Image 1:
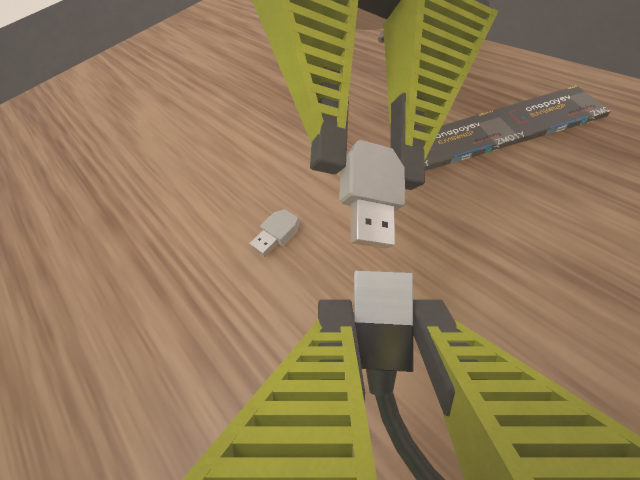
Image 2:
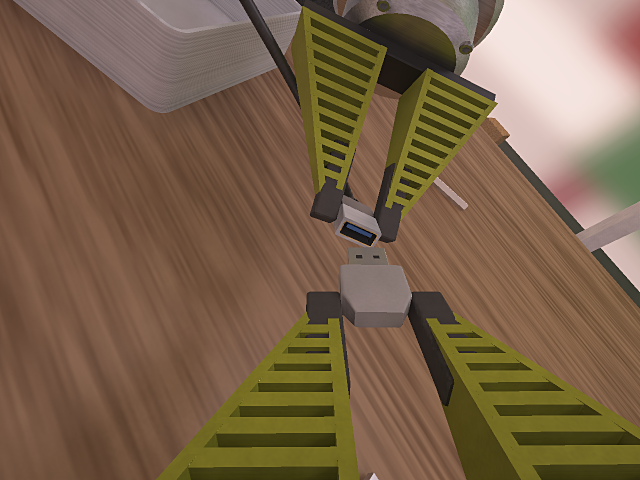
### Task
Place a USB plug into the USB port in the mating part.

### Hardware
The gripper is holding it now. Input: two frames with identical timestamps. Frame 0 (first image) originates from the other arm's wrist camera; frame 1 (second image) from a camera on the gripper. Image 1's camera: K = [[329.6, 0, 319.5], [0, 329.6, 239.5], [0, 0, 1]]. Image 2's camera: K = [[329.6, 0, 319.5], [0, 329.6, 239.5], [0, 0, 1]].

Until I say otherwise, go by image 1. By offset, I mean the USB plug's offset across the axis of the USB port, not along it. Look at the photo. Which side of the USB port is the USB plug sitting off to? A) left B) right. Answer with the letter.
A

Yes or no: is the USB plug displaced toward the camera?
No

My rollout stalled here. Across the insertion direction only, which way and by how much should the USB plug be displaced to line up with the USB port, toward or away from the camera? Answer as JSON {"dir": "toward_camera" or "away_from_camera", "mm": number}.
{"dir": "toward_camera", "mm": 1.7}

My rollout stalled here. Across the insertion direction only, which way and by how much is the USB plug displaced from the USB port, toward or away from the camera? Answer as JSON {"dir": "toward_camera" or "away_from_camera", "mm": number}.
{"dir": "away_from_camera", "mm": 1.7}

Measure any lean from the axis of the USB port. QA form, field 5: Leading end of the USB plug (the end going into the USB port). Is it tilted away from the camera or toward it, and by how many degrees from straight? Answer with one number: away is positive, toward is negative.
-3°

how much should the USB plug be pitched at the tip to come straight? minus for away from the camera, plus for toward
-3°
